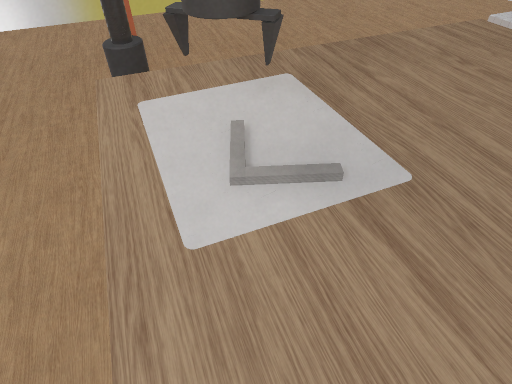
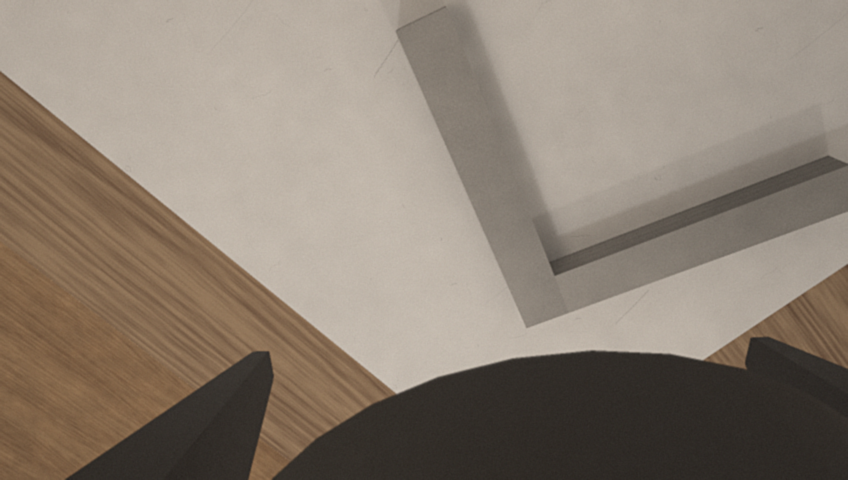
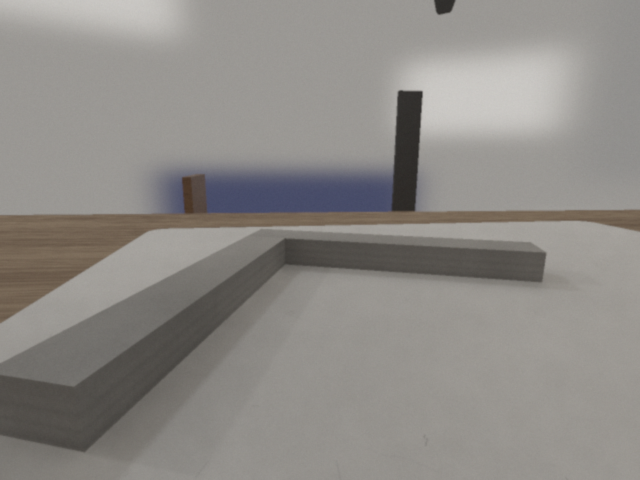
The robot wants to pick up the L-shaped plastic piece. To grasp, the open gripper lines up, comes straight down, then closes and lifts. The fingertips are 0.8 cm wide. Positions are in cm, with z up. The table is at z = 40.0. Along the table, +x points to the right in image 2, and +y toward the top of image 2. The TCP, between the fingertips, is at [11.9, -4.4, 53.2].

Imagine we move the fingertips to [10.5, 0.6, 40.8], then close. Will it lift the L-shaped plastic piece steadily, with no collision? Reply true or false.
false
